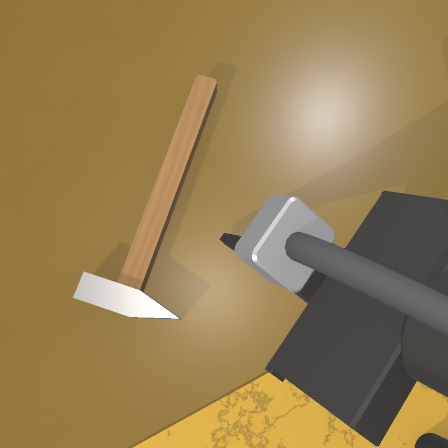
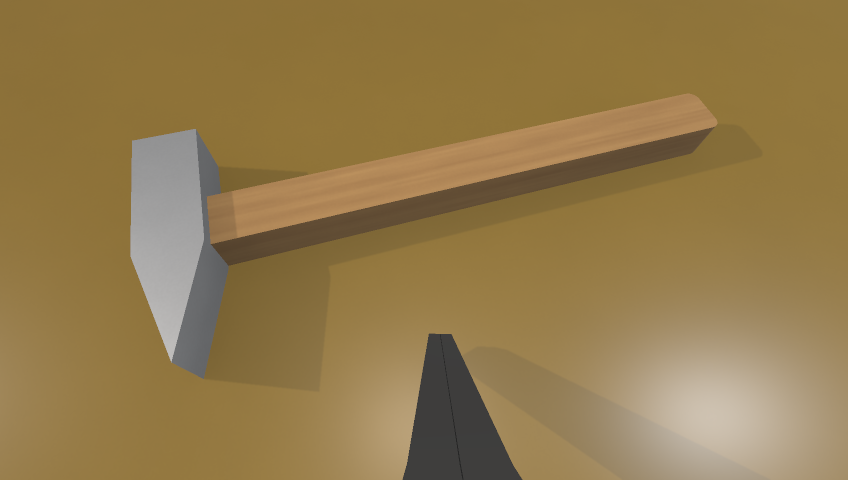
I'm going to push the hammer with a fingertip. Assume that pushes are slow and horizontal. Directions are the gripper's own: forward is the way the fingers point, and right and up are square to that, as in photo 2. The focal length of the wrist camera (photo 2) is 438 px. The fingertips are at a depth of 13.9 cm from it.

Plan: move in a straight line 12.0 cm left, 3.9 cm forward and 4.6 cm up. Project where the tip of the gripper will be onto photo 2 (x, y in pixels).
(122, 177)

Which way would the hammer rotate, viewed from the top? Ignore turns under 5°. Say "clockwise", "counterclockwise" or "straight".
clockwise
